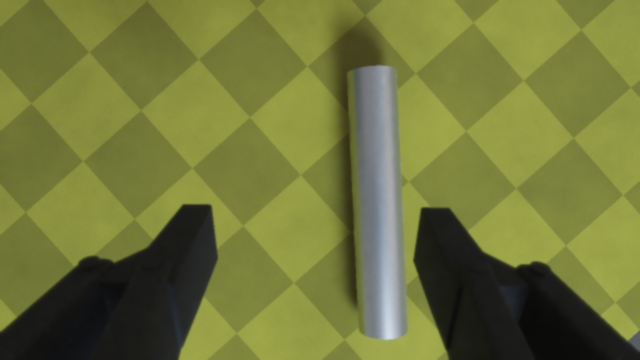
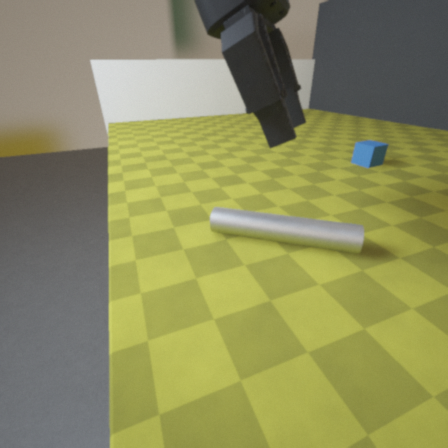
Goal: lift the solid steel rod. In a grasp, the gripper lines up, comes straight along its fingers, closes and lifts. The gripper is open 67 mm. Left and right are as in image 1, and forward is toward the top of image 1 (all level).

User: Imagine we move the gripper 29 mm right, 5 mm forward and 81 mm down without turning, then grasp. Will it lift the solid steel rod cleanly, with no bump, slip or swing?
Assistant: Yes.

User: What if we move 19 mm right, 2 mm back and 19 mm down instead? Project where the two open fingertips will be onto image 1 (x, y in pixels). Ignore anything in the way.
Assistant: (276, 231) and (452, 233)

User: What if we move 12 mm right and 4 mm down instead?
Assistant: (253, 231) and (448, 233)

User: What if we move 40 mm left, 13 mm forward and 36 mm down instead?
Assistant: (141, 189) and (299, 191)

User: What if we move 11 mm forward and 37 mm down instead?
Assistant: (238, 193) and (394, 195)
